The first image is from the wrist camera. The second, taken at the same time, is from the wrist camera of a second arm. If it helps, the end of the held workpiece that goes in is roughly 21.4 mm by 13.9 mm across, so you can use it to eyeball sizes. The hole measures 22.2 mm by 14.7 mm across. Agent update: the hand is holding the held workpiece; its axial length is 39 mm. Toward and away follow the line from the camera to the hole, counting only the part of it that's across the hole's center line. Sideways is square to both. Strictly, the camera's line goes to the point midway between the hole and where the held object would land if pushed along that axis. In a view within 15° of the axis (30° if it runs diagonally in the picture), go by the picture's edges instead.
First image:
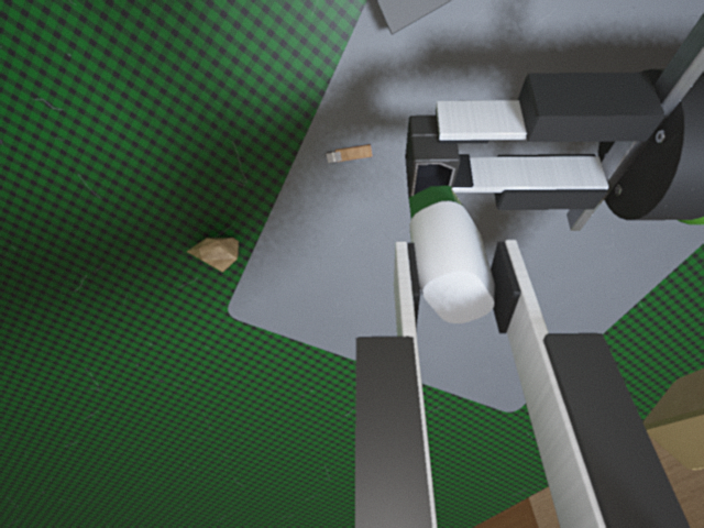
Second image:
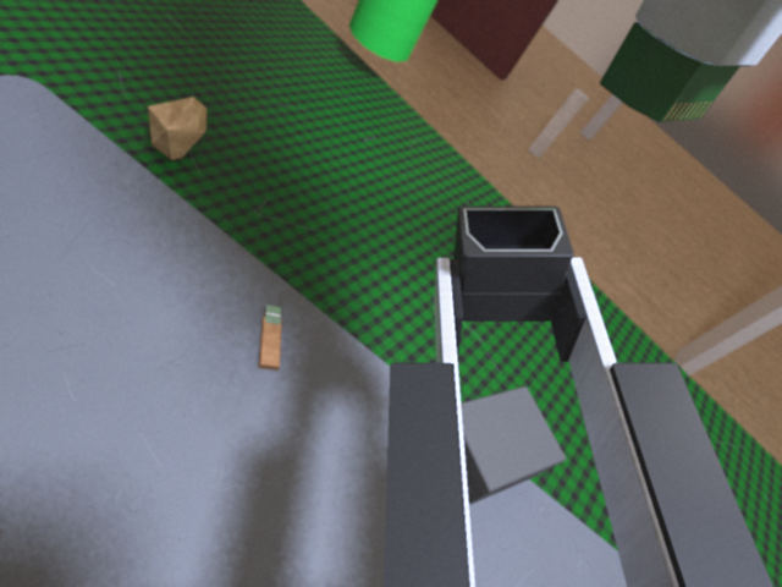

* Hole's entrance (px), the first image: (432, 181)
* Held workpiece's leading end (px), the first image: (441, 209)
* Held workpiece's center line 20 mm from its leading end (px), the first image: (449, 250)
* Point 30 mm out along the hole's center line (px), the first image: (439, 243)
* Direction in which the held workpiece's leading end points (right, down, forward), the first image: [-0.01, -0.73, 0.69]
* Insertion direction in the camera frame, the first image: [-0.02, -0.89, 0.46]
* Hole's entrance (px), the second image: (513, 229)
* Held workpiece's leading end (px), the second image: (654, 101)
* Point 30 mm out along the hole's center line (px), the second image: (537, 113)
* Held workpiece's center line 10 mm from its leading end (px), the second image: (687, 52)
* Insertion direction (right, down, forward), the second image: [0.00, 0.66, 0.75]
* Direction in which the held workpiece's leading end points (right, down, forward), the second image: [-0.28, 0.64, 0.72]
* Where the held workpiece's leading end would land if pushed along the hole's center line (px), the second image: (608, 221)
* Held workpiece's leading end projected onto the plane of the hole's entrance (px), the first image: (433, 140)

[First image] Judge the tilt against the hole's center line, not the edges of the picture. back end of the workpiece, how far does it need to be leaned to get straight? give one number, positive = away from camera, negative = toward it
+16°

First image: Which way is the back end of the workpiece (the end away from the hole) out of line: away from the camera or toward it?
Toward it

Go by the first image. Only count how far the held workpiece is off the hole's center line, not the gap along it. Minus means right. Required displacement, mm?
1.9 mm

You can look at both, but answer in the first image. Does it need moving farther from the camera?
Yes.

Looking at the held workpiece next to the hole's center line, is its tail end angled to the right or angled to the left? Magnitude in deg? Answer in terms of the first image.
3° right

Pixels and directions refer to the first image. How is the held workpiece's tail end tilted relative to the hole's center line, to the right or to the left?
Right

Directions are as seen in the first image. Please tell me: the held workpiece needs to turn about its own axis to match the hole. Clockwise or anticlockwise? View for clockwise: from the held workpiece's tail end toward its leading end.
Clockwise

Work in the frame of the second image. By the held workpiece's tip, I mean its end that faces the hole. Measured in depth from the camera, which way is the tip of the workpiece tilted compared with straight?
Toward the camera

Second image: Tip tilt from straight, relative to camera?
6° toward the camera.
